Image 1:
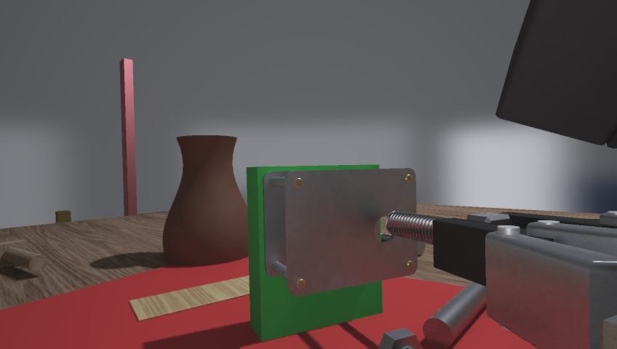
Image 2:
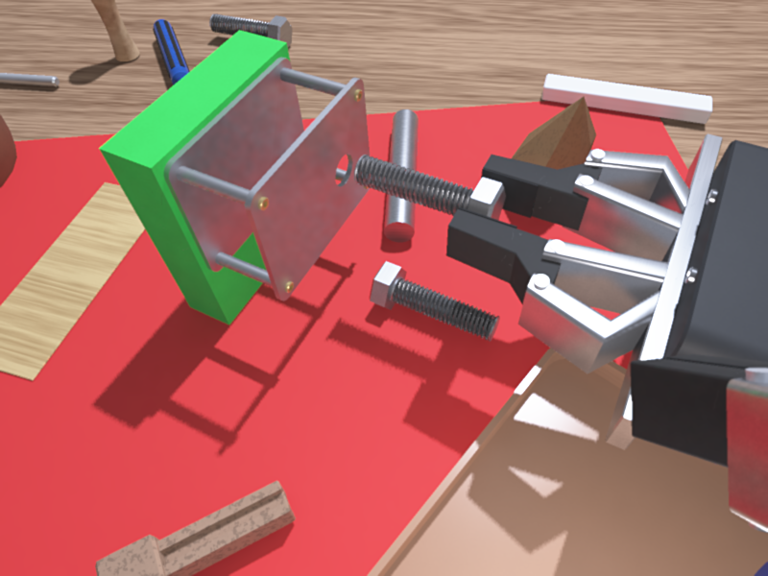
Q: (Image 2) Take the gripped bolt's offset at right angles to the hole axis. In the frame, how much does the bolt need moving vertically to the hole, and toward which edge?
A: 2.5 mm, toward the bottom edge
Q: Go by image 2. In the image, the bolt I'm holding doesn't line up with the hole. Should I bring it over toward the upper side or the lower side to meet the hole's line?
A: lower
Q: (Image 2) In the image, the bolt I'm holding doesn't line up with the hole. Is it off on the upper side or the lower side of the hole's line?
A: upper
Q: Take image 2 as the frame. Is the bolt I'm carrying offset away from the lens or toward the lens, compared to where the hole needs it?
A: It's offset toward the lens.
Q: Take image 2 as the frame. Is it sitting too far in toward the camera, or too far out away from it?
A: Too far in toward the camera
